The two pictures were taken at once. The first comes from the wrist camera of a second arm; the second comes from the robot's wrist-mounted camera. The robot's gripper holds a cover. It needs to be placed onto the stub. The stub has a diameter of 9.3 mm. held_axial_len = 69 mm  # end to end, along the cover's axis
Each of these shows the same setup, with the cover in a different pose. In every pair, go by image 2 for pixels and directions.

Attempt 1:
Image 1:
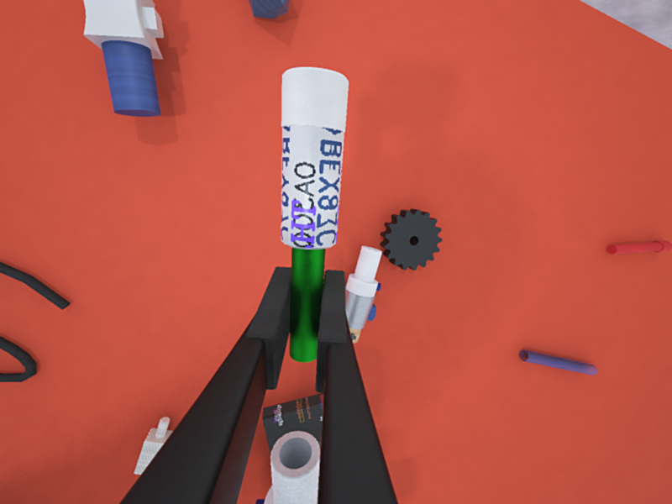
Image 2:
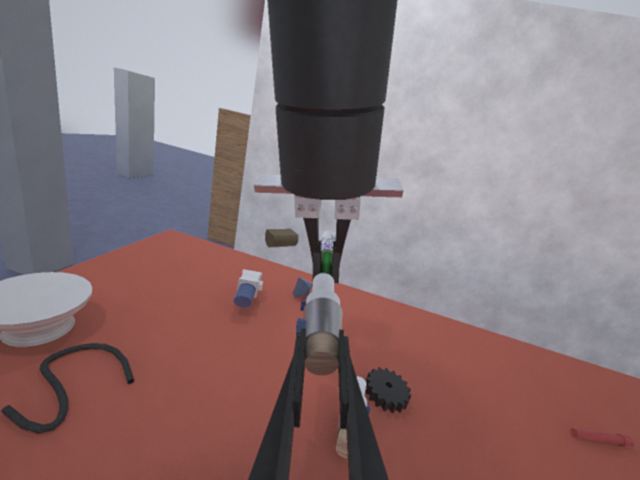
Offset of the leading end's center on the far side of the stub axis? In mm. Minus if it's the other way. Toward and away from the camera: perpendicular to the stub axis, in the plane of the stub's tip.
-12.5
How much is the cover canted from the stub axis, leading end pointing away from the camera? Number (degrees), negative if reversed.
-1
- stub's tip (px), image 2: (325, 277)
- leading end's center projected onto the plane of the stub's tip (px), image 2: (325, 263)
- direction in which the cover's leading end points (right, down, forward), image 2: [0.02, -0.46, 0.89]

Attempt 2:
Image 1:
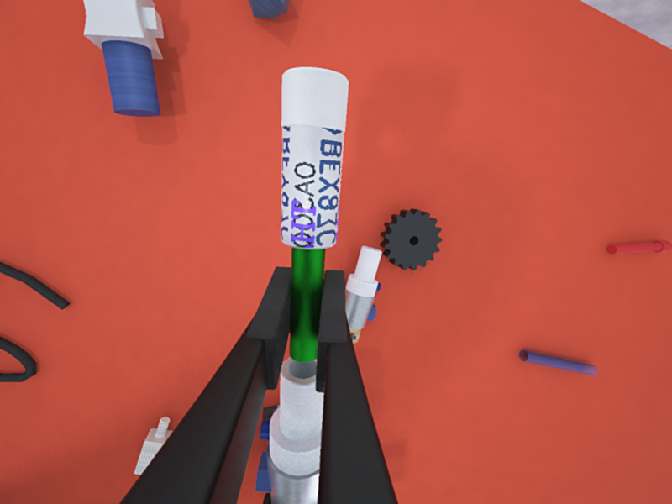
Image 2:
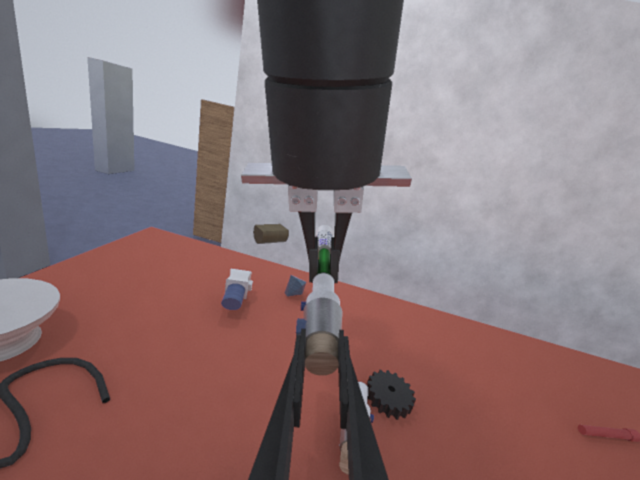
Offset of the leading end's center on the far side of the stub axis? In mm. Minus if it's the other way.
0.0
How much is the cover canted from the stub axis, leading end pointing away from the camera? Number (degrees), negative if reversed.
0
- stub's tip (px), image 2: (323, 277)
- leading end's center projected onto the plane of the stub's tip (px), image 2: (323, 277)
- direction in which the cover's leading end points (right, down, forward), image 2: [0.02, -0.46, 0.89]
